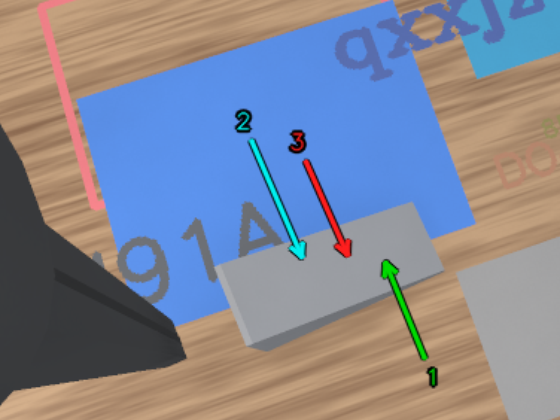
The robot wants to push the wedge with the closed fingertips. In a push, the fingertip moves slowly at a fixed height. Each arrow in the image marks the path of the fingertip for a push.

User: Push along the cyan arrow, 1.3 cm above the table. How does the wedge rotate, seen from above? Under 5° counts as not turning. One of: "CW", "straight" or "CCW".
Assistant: straight
